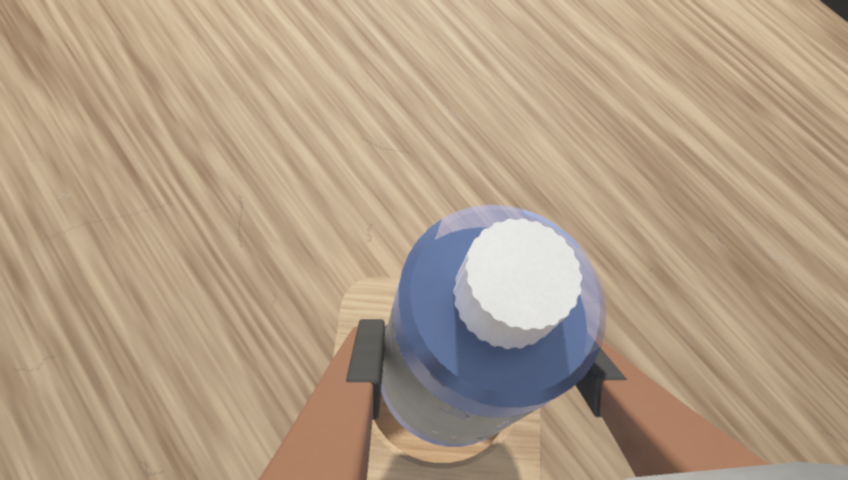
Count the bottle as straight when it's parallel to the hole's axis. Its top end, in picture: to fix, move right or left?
left

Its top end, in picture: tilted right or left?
right

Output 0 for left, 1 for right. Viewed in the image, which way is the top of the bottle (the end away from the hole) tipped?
1

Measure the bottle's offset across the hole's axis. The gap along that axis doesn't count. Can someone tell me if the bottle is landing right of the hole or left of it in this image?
It's landing right of it.

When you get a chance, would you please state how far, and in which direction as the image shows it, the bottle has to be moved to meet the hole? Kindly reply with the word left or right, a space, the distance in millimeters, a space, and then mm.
left 1.7 mm
